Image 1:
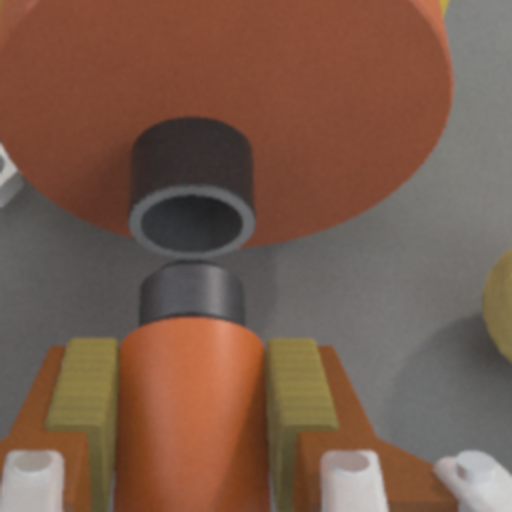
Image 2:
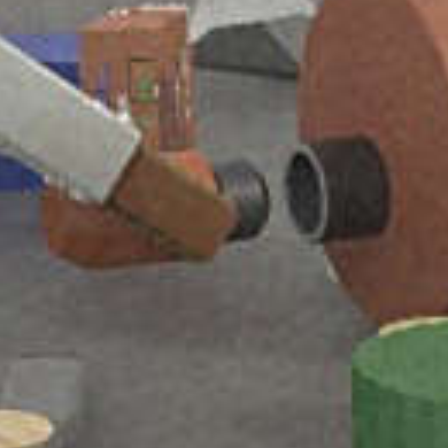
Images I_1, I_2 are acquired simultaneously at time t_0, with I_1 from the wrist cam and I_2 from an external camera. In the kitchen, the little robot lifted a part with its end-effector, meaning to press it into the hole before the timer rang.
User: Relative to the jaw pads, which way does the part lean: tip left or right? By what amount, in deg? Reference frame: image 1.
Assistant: 0 degrees
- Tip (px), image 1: (191, 278)
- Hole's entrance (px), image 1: (191, 225)
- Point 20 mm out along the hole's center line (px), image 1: (191, 325)
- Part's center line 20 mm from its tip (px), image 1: (191, 386)
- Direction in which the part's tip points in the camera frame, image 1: [0.00, -0.87, 0.50]
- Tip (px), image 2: (258, 198)
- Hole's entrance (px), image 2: (304, 192)
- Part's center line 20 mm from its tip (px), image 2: (172, 207)
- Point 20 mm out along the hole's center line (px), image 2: (219, 202)
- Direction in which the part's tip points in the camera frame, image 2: [0.97, -0.07, 0.23]
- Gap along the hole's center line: 11.0 mm
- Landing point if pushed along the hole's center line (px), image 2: (304, 193)
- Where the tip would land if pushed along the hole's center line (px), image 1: (191, 225)
